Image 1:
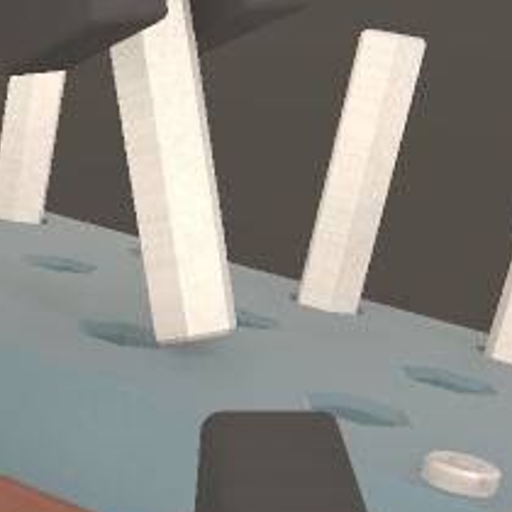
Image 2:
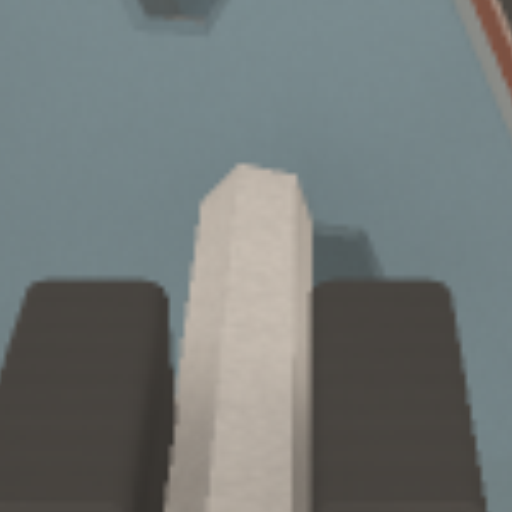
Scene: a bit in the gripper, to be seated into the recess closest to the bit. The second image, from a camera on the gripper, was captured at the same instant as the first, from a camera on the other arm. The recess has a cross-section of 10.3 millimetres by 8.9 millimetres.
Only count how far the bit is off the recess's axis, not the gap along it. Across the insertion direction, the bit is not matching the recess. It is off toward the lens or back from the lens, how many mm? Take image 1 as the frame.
Toward the lens, 2.5 mm.
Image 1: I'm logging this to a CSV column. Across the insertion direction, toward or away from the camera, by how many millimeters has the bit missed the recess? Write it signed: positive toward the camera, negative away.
2.5
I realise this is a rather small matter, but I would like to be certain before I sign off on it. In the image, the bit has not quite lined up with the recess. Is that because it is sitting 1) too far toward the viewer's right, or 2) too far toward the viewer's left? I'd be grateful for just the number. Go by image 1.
1
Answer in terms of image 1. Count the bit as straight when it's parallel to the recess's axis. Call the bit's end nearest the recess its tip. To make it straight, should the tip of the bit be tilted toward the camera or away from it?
The tip should be tilted 9° away from the camera.
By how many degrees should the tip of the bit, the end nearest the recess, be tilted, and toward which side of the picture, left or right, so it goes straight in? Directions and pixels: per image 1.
21° to the left
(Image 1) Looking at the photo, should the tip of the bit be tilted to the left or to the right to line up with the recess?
To the left.
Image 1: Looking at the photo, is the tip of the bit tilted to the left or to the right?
To the right.
